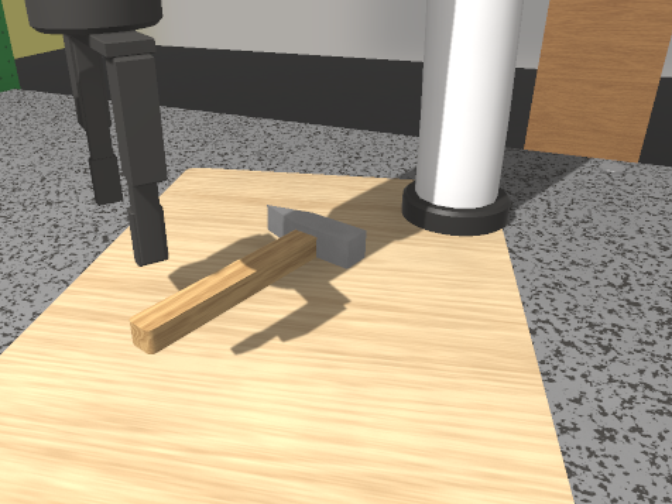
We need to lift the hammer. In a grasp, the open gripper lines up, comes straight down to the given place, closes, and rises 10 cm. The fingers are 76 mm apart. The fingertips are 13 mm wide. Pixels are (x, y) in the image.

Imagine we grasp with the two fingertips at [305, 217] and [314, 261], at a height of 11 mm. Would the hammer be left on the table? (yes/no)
no
